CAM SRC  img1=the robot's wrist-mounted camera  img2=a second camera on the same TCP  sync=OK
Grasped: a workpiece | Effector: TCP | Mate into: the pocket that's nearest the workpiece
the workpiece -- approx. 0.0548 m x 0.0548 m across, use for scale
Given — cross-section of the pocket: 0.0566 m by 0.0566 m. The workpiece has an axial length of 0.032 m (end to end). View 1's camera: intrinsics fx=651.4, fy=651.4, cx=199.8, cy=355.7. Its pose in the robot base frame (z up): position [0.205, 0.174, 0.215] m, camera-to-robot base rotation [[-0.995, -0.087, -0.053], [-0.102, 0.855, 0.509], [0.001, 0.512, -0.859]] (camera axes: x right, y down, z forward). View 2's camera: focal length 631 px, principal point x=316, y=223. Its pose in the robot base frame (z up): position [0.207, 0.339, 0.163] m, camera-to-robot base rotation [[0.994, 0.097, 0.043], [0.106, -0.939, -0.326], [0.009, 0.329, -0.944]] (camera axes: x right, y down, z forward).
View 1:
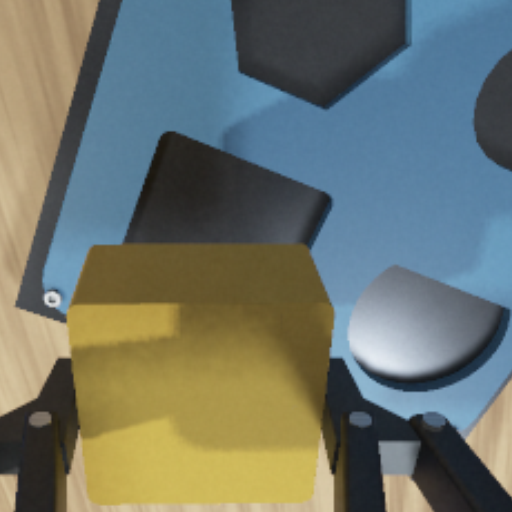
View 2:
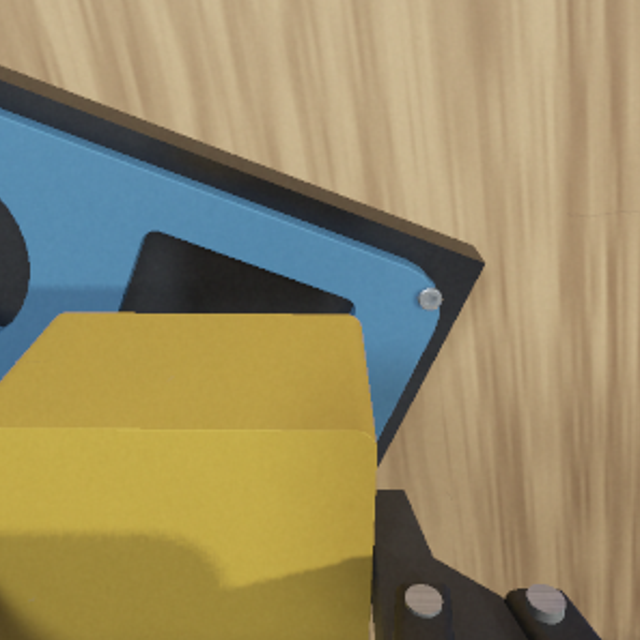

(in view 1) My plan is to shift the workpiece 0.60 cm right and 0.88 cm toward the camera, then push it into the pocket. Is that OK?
Not yet. Turn the workpiece 22° clockwise, as seen from its back end. Then make that move, and guide it straight in.
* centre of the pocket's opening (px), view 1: x=216, y=246
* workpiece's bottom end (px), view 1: x=198, y=341
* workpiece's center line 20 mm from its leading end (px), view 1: x=200, y=382
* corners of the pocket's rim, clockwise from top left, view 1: x=163, y=126, x=337, y=197, x=261, y=346, x=105, y=292
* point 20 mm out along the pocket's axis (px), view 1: x=218, y=271
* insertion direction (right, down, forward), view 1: [0.00, -0.51, 0.86]
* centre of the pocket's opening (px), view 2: x=218, y=358
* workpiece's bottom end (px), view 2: x=213, y=442
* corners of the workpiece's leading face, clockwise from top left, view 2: x=50, y=312, x=362, y=314, x=354, y=556, x=85, y=553
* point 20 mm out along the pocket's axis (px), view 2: x=207, y=403
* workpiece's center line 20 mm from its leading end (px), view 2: x=193, y=524
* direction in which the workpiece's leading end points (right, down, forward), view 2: [0.01, -0.32, 0.95]
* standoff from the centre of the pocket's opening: 4.52 cm
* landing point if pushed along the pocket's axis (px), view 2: x=239, y=327
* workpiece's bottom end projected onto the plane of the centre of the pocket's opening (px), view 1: x=199, y=272
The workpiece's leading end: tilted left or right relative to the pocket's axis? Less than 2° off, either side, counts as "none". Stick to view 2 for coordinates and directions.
none
